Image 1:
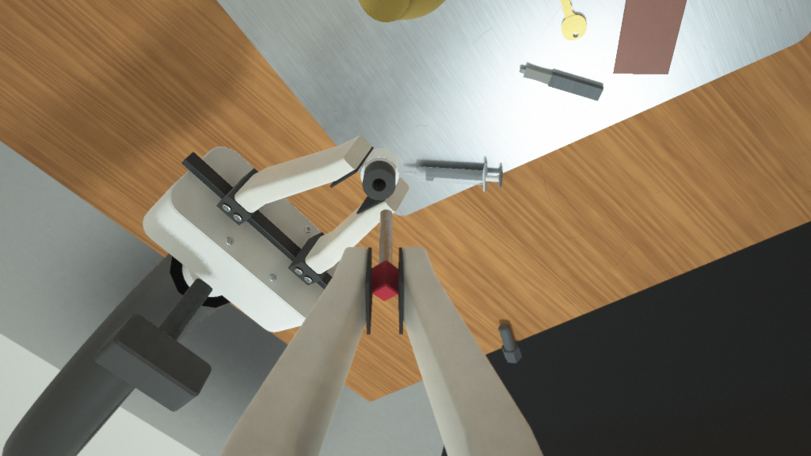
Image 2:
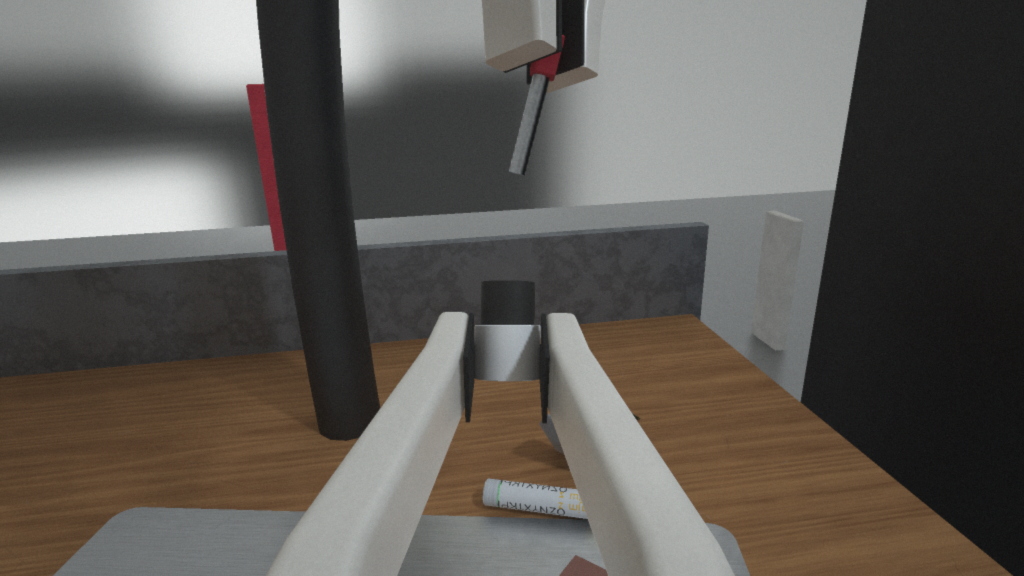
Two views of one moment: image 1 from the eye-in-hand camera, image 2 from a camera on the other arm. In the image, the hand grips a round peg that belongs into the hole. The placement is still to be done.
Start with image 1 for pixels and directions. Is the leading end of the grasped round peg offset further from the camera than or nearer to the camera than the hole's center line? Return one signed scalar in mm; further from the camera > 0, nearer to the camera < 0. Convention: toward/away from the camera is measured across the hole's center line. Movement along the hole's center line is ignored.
-0.5
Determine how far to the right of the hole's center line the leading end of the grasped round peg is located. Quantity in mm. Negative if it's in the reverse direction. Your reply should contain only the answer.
3.6
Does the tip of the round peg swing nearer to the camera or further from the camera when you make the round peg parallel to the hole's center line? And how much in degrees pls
further, 19°
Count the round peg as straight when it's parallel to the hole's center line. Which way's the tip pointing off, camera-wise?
Toward the camera.
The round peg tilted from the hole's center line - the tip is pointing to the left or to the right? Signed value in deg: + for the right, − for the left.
-1
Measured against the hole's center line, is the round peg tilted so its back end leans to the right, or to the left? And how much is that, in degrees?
right, 1°
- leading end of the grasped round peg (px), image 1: (386, 213)
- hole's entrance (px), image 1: (379, 185)
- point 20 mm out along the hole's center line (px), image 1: (377, 203)
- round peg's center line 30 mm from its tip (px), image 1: (385, 275)
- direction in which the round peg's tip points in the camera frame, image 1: [-0.01, -0.72, 0.69]
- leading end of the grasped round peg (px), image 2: (516, 173)
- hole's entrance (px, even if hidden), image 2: (507, 282)
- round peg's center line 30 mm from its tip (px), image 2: (545, 63)
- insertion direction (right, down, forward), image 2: [-0.01, 1.00, -0.06]
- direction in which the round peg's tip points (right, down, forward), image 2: [-0.25, 0.96, 0.16]
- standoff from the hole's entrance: 30.6 mm
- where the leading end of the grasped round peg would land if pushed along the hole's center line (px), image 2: (515, 283)
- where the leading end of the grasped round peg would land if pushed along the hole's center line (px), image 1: (387, 184)
